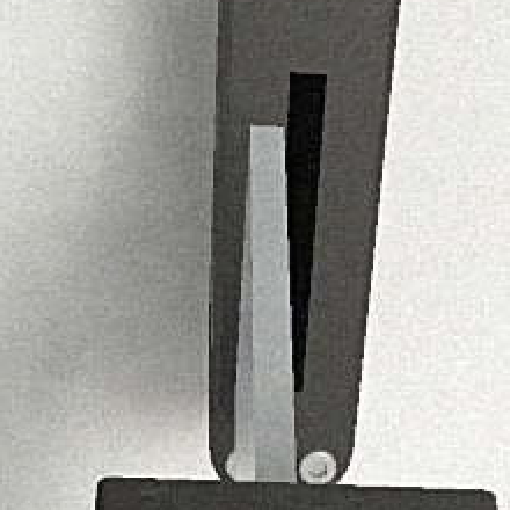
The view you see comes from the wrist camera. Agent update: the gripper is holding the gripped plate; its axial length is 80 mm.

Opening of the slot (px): [296, 243]
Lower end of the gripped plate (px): [257, 277]
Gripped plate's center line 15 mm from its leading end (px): [258, 386]
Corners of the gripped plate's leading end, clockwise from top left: [250, 124], [284, 125], [262, 403], [234, 402]
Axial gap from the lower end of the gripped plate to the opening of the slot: 9 mm
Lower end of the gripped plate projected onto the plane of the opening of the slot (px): [254, 241]

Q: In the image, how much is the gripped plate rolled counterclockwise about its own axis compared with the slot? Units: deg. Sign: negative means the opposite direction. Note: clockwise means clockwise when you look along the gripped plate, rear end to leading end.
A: 0.0

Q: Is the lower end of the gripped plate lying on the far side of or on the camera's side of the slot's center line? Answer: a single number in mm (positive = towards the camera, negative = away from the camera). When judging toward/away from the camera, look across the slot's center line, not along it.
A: 1

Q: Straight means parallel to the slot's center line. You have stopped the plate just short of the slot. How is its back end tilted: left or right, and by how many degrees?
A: Left, 2.4°

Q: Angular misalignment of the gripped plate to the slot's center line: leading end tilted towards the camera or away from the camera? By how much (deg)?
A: 15.8° towards
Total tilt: 16.0°
